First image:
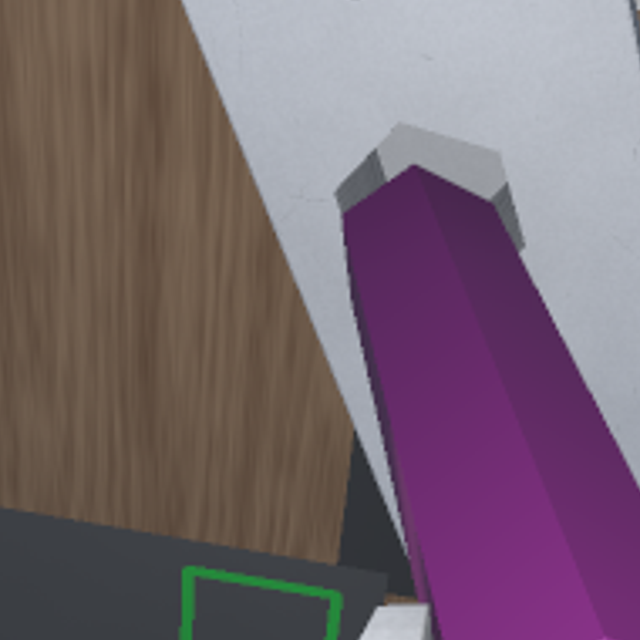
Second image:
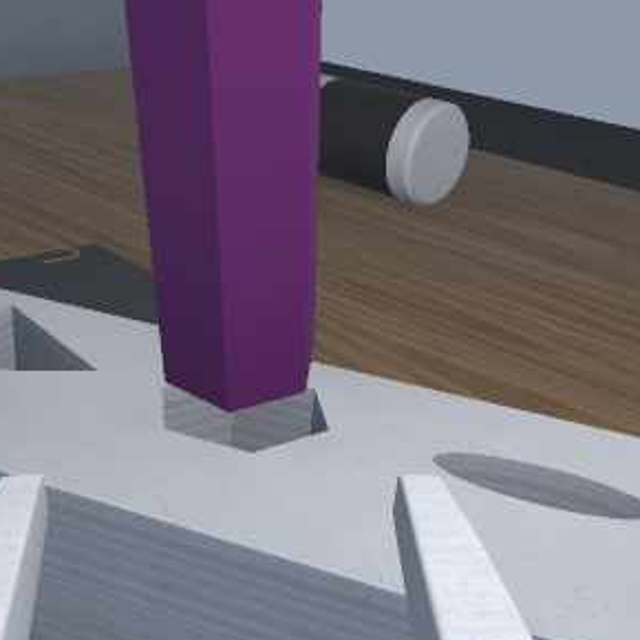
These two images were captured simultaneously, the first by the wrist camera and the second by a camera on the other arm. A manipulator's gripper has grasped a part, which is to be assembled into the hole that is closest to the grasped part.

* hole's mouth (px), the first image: [431, 219]
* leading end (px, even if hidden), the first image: [419, 248]
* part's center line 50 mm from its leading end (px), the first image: [473, 398]
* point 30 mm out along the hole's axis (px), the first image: [412, 312]
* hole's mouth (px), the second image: [242, 408]
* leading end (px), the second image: [241, 368]
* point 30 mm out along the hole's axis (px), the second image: [254, 222]
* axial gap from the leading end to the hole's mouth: 6 mm
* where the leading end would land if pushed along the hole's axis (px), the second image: [238, 402]
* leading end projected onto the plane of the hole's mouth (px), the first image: [423, 231]

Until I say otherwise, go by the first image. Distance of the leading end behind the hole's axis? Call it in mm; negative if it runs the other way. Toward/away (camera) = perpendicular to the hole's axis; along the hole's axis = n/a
2

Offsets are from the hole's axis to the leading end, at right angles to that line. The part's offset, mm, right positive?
-1 mm

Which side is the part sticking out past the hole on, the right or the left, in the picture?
left

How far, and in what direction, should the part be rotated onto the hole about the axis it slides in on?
13 degrees counterclockwise

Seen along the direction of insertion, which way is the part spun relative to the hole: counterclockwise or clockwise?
It's spun clockwise.

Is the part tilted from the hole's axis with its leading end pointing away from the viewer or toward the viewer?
away

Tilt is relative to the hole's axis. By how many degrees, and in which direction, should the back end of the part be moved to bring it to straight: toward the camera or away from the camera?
7°, away from the camera

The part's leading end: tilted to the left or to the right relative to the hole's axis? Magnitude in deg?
left, 11°

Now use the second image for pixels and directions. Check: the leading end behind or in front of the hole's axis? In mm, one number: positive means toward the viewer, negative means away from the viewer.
-2

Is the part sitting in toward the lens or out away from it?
out
